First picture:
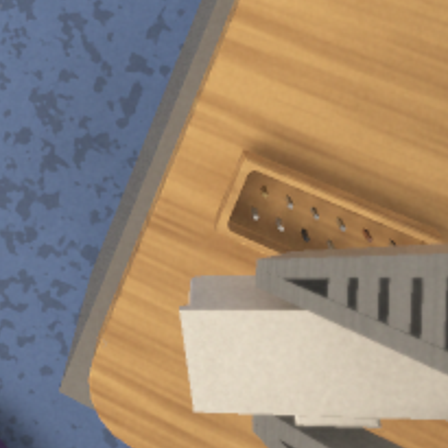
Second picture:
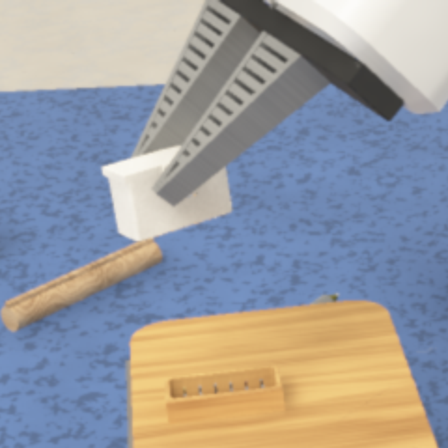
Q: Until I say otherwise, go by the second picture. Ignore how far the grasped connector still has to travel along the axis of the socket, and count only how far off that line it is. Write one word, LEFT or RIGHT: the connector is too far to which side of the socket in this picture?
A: LEFT

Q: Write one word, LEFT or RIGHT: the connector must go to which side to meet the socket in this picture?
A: RIGHT

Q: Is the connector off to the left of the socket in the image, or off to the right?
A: It's off to the left.

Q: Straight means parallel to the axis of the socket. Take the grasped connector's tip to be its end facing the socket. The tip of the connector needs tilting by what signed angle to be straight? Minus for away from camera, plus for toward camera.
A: -4°

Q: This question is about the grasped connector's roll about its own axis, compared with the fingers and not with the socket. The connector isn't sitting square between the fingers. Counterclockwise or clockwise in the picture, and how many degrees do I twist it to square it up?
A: Clockwise, 9°

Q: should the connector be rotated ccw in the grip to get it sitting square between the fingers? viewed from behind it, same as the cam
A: no

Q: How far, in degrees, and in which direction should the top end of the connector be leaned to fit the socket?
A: 2° to the right

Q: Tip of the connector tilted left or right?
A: Right

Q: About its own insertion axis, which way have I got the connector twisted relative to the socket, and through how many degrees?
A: Counterclockwise, through 28 degrees.

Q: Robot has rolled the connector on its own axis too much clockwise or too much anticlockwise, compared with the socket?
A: anticlockwise
